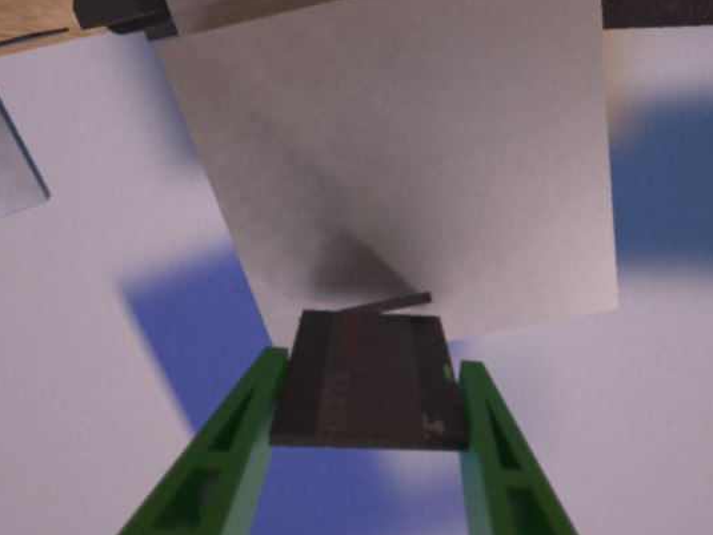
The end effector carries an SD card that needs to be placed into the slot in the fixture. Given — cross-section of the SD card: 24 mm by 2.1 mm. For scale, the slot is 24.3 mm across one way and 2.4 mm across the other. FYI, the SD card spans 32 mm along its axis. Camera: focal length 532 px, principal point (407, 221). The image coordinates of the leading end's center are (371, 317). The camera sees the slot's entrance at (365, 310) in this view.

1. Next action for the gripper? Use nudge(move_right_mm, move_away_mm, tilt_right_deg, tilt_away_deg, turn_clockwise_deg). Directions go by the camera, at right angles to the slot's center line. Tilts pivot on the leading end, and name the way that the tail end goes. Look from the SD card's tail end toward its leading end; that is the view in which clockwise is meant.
nudge(-1.2, 0.1, -1, 7, -17)
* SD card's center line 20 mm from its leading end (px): (371, 384)
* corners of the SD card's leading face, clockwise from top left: (303, 308), (439, 315), (438, 326), (302, 319)
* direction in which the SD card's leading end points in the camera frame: [-0.06, -0.30, 0.95]
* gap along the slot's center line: 2.3 mm
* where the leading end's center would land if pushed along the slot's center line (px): (372, 310)
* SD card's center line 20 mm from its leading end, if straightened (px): (367, 397)
